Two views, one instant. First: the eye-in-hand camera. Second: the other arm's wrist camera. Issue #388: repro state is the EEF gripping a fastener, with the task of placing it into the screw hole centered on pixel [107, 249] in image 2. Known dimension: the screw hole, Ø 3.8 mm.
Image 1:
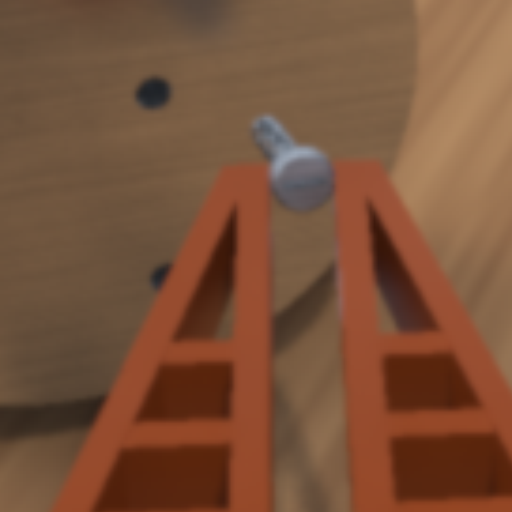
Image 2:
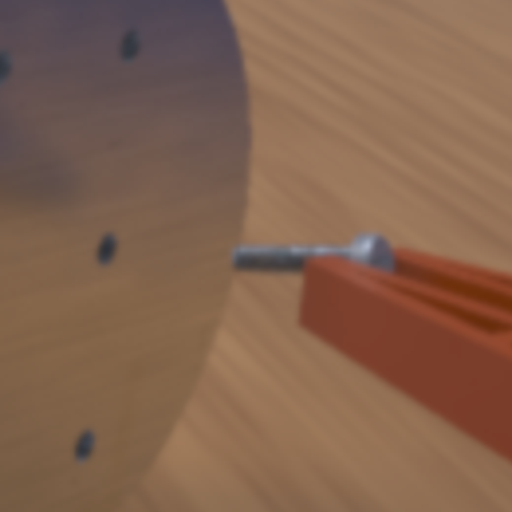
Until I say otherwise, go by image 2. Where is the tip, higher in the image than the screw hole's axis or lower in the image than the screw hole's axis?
higher
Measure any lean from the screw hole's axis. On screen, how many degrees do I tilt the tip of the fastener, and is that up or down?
13°, up
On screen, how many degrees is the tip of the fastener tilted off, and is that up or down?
13°, down
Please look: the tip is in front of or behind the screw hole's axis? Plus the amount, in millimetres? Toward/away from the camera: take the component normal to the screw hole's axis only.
behind, 8 mm
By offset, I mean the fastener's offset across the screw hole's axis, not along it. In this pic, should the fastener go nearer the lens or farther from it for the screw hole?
Nearer
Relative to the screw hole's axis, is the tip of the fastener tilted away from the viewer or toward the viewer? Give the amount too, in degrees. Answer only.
away, 7 degrees
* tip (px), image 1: (265, 130)
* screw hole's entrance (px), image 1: (153, 93)
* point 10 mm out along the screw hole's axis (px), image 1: (175, 142)
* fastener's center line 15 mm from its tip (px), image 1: (297, 174)
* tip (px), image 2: (239, 259)
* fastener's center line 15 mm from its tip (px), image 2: (357, 261)
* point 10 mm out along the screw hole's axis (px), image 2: (183, 273)
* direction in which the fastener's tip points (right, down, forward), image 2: [-0.71, 0.06, 0.70]
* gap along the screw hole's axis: 11 mm
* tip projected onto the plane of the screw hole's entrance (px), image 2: (152, 232)
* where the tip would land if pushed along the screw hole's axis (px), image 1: (236, 76)
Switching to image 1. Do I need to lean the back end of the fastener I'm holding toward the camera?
No.
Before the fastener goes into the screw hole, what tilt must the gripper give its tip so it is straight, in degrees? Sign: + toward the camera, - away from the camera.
+15°
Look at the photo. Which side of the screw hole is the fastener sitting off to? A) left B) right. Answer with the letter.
B
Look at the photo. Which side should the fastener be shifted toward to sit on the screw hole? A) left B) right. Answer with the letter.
A
